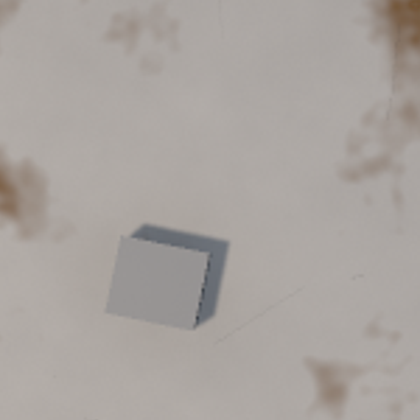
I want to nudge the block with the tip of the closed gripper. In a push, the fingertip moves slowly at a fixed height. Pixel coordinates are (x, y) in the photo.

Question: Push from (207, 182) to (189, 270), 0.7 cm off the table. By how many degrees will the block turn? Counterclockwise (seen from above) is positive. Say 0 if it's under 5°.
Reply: -34
